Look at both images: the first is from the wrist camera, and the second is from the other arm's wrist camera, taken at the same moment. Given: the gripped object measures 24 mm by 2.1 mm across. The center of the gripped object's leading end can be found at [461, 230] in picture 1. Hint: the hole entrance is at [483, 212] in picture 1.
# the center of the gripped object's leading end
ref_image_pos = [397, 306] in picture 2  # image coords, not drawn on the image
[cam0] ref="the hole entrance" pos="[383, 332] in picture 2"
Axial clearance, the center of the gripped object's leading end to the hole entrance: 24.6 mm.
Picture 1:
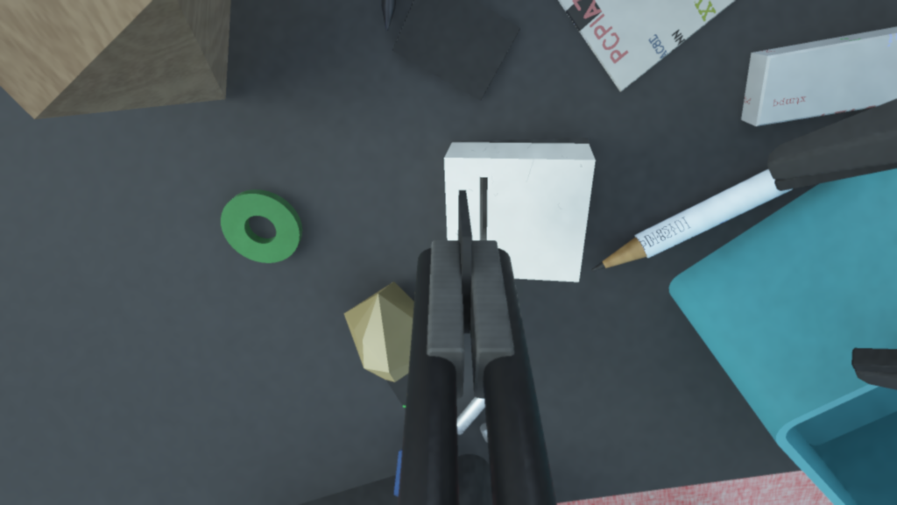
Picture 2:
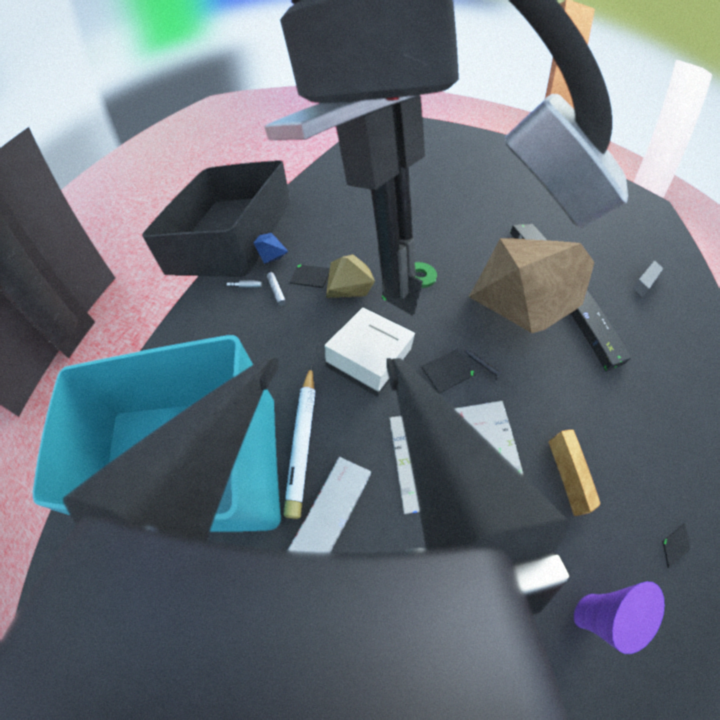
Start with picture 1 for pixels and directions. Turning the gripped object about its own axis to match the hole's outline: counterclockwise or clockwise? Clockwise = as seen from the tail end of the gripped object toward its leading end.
counterclockwise

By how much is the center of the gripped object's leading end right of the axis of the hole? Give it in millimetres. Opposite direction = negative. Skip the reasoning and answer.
-5.1

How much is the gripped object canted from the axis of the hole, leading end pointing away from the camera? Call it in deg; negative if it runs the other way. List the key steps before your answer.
Leading end at [461, 230]
30 mm back along its center line: [465, 283]
If it were straight, that would be at [444, 292]
The difference has a component of 12.0 px towards the camera
At about 3.69 px/mm, that's 12.0 / 3.69 = 3.3 mm
Its tail end leans asin(3.3 / 30) = 6° that way, so its leading end points away from the camera
Final answer: 6

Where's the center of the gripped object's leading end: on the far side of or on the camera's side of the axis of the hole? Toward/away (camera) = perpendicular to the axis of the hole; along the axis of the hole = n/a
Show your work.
Picture 1: leading end at [461, 230], hole at [483, 212]
Picture 2: leading end at [397, 306], hole at [383, 332]
Let g be the gap along the axis, d the offset away from picture 1's camera, and s the offset to the right in picture 1
s ≈ -5.1 mm
In picture 1 it looks 6.2 mm out along the axis: 0.43 g + 0.9 d + 0.04 s = 6.2
In picture 2 it looks 18.1 mm out along the axis: 0.7 g + 0.43 d - 0.57 s = 18.1
Solving: g = 24.5 mm, d = -4.6 mm
Final answer: camera's side

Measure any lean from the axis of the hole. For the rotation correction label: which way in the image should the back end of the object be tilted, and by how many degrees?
Left, 8°

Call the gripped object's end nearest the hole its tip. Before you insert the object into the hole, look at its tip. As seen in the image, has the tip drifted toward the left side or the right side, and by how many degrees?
The left side, 8 degrees

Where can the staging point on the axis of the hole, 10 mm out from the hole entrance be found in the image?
[480, 225]

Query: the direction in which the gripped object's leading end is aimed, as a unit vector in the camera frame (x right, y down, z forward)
[0.00, -0.43, 0.90]

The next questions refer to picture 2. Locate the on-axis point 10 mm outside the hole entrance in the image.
[385, 322]

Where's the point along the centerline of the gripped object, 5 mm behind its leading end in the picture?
[398, 301]

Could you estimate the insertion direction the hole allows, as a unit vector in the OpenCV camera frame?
[-0.03, 0.63, 0.77]

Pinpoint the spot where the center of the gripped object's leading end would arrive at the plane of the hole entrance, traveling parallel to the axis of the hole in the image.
[393, 332]

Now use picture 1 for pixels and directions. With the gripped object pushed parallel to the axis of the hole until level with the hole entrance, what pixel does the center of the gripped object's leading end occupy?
[471, 196]
